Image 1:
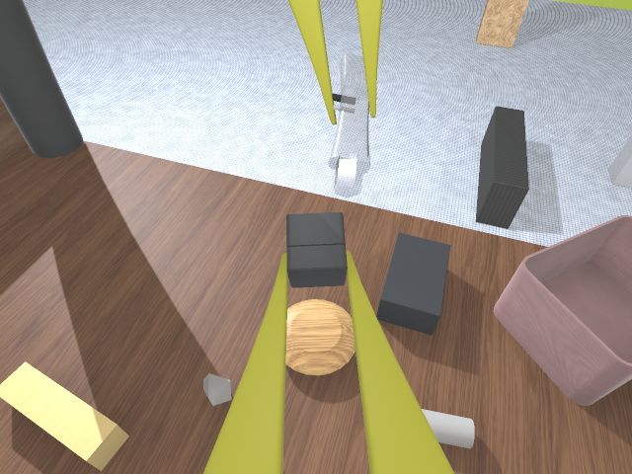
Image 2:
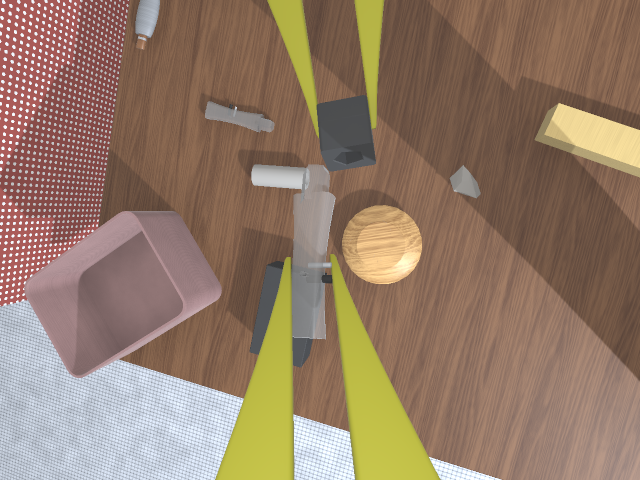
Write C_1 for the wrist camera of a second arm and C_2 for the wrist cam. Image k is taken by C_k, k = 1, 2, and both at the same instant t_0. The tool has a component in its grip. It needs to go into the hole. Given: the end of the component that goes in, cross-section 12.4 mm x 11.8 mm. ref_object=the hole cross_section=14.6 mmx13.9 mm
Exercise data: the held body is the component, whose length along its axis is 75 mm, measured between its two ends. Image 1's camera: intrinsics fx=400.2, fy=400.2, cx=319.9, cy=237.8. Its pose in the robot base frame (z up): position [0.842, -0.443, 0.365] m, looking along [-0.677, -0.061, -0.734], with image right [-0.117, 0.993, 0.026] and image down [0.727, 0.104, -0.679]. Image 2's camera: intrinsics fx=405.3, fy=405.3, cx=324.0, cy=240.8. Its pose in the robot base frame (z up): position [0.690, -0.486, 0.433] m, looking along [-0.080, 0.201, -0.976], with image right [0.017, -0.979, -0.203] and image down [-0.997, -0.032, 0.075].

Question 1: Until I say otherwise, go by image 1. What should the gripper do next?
Tilt the component's tail end 9° left, pivoting on its tip. Turn it 10° clockwise, as seen from its tail end. Shift the component 14.9 mm left and 12.4 mm to the far side. Then guide it straight in.
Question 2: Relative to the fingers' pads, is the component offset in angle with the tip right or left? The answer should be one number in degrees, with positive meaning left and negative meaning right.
8
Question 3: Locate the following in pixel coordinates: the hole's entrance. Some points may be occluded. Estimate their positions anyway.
[315, 225]
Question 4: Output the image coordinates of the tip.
[346, 192]
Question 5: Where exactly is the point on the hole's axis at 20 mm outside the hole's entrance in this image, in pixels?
[313, 187]
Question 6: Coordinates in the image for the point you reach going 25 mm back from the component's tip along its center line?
[351, 145]
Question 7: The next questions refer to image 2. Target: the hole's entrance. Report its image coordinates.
[349, 158]
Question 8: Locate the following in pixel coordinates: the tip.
[316, 168]
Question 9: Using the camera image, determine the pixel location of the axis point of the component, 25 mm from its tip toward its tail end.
[312, 221]
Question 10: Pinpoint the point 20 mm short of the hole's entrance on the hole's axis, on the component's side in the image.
[353, 196]
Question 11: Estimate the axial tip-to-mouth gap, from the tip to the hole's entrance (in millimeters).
9.0
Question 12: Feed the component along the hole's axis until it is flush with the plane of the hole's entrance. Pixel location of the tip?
[315, 150]
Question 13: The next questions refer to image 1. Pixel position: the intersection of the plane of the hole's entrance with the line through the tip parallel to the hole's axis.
[348, 210]
